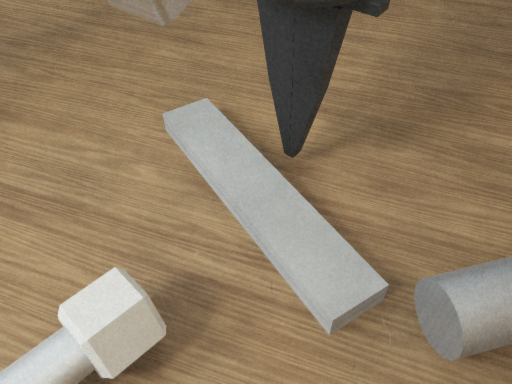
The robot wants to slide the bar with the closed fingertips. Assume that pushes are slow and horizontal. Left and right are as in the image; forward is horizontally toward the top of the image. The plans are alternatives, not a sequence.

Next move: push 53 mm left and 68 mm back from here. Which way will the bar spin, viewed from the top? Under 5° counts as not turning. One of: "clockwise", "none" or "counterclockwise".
counterclockwise

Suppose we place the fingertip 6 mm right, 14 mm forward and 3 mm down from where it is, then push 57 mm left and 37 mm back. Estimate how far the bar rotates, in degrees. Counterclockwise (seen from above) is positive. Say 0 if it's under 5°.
21

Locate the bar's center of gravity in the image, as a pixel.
[255, 192]

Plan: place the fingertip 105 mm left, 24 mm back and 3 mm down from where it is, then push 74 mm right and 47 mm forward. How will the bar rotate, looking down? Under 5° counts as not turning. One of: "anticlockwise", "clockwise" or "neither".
clockwise

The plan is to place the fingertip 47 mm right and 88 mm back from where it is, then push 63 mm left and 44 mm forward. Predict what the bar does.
It slides, and turns clockwise by about 10° (seen from above).

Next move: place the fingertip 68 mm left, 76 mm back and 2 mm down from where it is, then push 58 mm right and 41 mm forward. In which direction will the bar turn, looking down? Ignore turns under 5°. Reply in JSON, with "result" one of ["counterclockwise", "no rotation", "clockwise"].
{"result": "counterclockwise"}

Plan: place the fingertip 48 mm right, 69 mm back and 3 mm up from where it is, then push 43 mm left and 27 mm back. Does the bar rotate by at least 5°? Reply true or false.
true

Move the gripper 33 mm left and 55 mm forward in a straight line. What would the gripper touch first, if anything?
Nothing

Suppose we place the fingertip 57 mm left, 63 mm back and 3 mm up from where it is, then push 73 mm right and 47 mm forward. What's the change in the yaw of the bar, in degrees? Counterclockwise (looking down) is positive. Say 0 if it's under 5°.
33

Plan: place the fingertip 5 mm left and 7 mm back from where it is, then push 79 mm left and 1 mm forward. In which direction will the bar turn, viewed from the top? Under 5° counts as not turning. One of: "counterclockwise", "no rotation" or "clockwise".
counterclockwise

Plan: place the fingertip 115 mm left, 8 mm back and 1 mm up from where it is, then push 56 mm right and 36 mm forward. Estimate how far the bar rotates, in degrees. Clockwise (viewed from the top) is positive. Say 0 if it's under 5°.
15

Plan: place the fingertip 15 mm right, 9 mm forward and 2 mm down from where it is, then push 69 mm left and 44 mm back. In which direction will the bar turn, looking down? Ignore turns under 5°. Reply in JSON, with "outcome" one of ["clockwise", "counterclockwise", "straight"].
{"outcome": "counterclockwise"}
